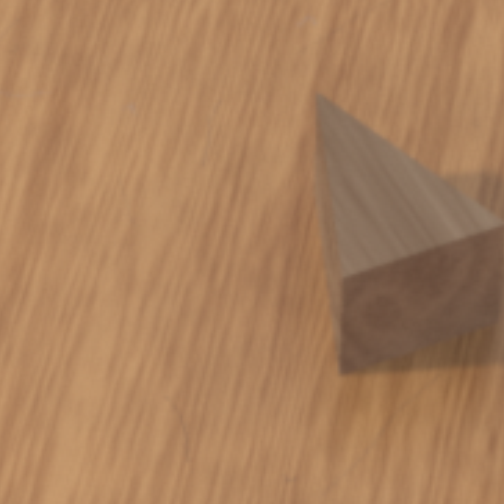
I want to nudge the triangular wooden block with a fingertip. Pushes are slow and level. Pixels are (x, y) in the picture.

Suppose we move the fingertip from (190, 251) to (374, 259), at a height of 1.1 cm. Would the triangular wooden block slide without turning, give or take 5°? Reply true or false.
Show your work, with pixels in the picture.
In the picture, it goes mostly right.
The center of mass is at (385, 245). Projected to the push's height, it's at (384, 258).
The push's line passes through the center of mass.
Pushing right, through the center of mass, slides it with almost no turn.
Answer: true
